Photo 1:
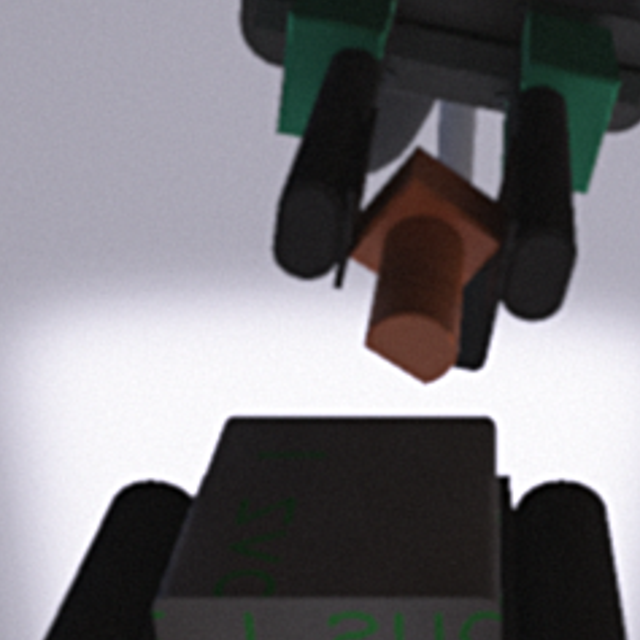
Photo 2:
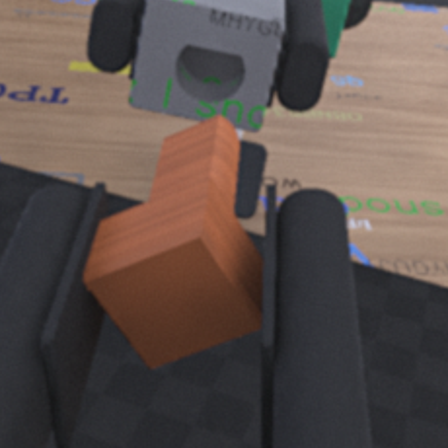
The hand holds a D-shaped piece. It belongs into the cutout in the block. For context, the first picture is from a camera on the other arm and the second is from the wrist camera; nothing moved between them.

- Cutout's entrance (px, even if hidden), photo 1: [375, 505]
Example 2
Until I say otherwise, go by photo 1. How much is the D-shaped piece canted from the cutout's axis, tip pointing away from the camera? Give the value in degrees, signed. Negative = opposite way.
+8
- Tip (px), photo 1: [409, 352]
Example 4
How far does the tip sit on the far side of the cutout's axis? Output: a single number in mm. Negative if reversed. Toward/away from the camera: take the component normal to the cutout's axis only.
-0.4
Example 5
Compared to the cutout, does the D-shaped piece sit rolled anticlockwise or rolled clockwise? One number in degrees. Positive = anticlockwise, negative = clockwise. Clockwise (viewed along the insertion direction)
+39
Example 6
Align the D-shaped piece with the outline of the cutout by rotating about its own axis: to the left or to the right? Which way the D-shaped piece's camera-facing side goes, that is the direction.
Left
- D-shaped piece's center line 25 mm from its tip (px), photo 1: [420, 275]
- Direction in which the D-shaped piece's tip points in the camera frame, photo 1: [-0.03, 0.55, -0.84]
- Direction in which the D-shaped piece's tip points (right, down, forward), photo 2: [0.01, -0.42, 0.91]
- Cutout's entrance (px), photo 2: [209, 70]
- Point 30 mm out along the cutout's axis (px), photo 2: [198, 113]
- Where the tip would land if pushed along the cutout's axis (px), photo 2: [217, 72]
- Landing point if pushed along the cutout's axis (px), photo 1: [391, 504]
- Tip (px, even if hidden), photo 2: [201, 141]
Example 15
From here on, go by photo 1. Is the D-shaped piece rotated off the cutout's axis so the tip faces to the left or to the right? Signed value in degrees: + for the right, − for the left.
-1
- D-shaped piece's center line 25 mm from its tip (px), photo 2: [190, 211]
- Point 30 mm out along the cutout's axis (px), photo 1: [391, 394]
